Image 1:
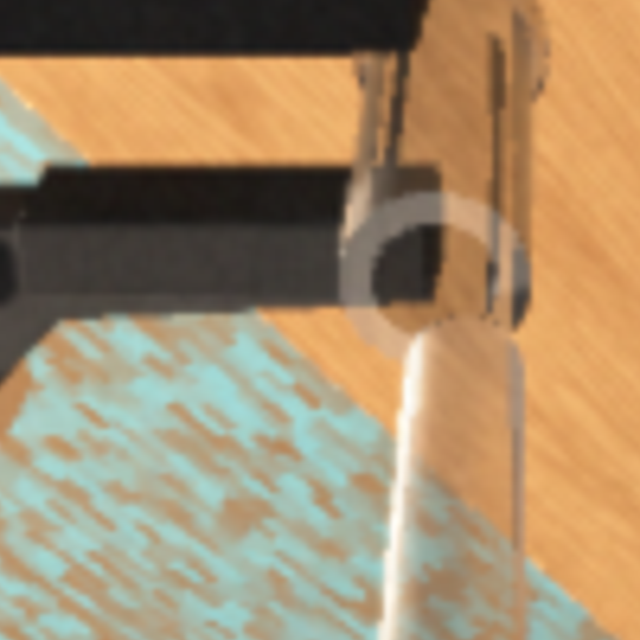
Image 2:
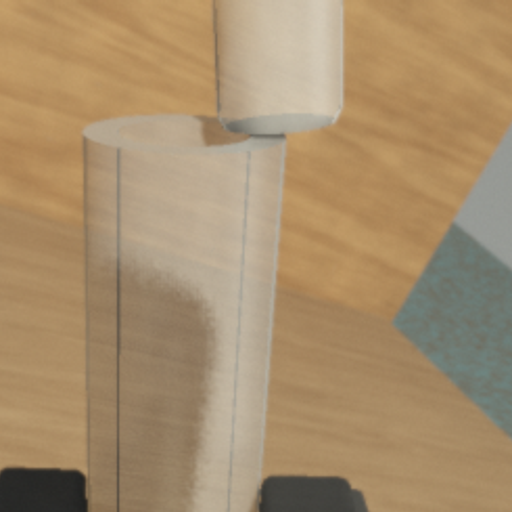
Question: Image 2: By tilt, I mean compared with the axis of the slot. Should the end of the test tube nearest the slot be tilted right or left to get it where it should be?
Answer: left
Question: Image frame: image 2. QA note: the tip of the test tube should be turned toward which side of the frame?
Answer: Left
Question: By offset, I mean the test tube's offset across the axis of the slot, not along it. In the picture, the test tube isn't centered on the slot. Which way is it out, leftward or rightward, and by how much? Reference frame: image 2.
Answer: Rightward, 7.5 mm
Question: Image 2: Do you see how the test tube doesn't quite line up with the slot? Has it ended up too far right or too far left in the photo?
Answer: It's ended up too far right.
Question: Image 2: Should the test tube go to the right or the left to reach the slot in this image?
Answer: The left
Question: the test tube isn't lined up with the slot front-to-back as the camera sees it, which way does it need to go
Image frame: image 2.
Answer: forward, toward the camera
